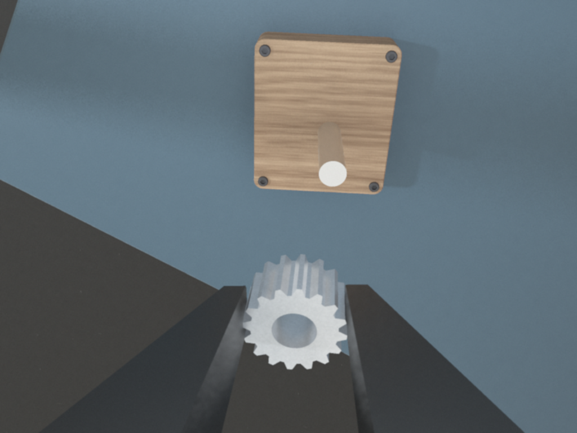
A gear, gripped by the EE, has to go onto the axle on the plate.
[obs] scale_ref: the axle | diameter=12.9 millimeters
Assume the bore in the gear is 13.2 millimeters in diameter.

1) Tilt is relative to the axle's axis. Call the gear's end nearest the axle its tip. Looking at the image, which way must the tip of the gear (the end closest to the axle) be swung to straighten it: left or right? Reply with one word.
left
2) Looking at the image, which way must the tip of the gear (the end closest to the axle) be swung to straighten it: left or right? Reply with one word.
left
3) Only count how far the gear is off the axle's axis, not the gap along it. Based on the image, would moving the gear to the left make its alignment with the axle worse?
Yes
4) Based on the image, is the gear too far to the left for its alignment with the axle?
Yes
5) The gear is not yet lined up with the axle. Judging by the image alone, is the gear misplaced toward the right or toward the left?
Toward the left
